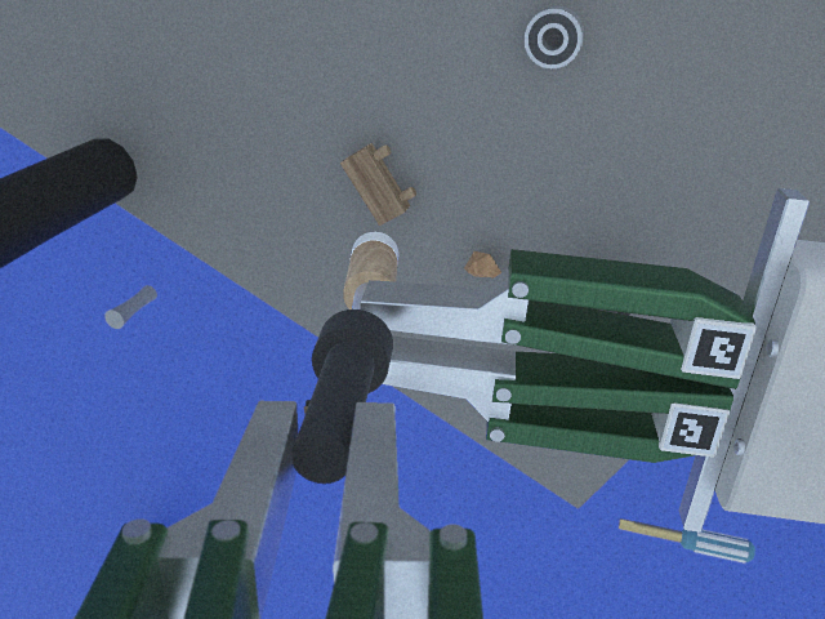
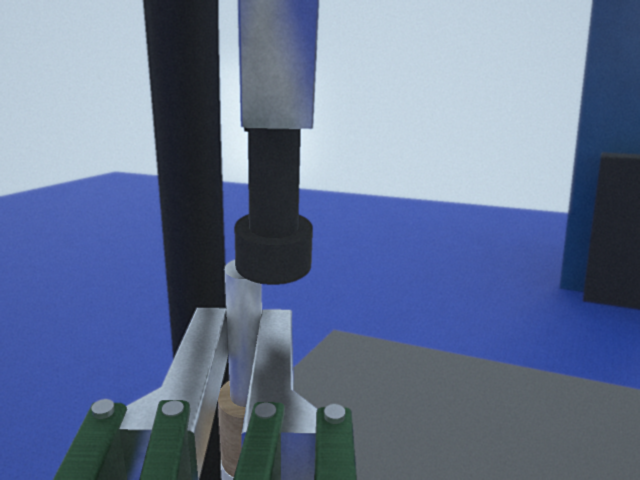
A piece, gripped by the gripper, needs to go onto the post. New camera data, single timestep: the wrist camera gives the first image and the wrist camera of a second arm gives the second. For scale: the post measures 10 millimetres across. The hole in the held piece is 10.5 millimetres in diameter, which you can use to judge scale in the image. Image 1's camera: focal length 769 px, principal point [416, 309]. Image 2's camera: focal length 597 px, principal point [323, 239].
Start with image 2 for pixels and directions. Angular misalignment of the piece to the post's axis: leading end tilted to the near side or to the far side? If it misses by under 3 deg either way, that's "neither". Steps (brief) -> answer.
Leading end at [273, 265]
30 mm back along its center line: [274, 161]
If it were straight, that would be at [274, 164]
The difference has a component of 3.3 px to the far side
At about 1.68 px/mm, that's 3.3 / 1.68 = 2.0 mm
Its tail end leans asin(2.0 / 30) = 4° that way, so its leading end points to the near side
Answer: Near side

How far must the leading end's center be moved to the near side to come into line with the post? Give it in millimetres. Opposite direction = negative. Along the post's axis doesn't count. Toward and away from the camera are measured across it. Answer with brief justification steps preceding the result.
Image 2: leading end at [273, 265], post at [243, 268]
Image 1: leading end at [356, 342], post at [358, 366]
Let g be the gap along the axis, d the offset away from image 2's camera, and s the offset to the right in image 2
s ≈ 8.2 mm
In image 2 it looks 0.6 mm out along the axis: 0.83 g + 0.56 d - 0.02 s = 0.6
In image 1 it looks -1.5 mm across the axis (right is positive): -0.98 d - 0.17 s = -1.5
Solving: g = 0.8 mm, d = 0.1 mm
Answer: 0.1
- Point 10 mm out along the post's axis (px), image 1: [355, 384]
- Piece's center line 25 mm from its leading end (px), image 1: [342, 389]
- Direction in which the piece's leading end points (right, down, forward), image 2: [-0.04, 0.88, 0.46]
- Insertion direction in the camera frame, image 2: [-0.05, 0.85, 0.52]
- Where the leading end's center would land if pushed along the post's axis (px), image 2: [273, 267]
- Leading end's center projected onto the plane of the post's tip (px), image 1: [356, 340]
